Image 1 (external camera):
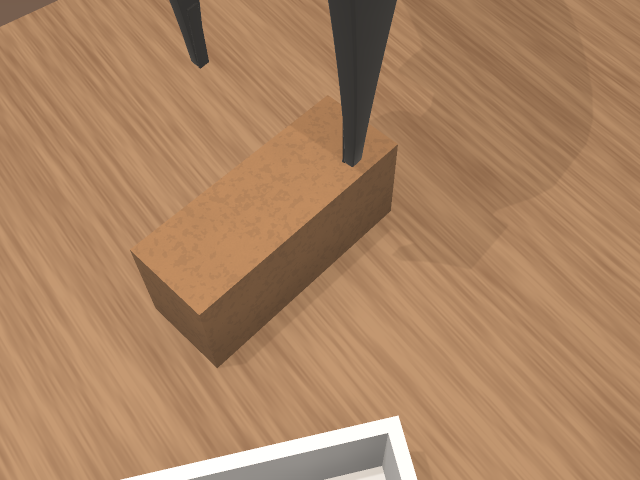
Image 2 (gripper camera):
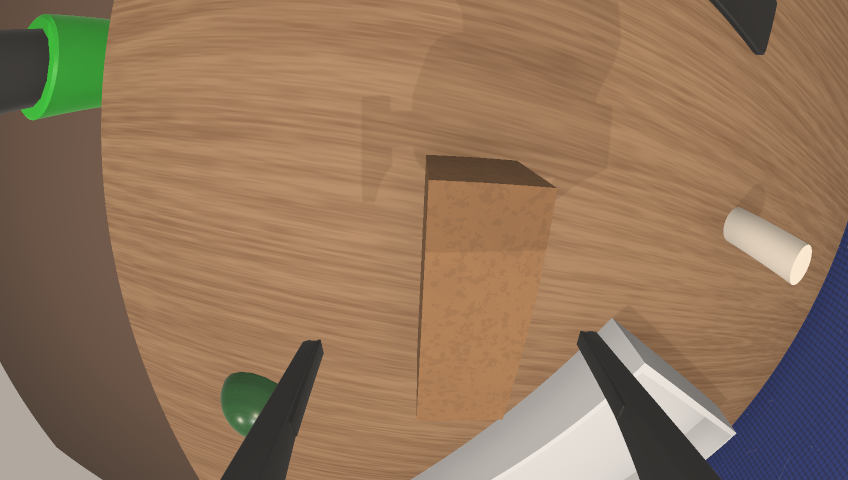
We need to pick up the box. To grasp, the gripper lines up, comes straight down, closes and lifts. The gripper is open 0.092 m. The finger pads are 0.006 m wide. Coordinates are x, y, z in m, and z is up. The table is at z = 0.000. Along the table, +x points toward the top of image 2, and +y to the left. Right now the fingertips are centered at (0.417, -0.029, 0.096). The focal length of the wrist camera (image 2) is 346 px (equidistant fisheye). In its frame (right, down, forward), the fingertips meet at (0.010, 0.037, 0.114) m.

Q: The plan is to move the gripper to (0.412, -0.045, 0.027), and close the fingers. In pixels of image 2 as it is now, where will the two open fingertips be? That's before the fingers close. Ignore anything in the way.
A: (385, 267) and (554, 262)

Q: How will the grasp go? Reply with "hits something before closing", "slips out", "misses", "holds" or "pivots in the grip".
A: holds
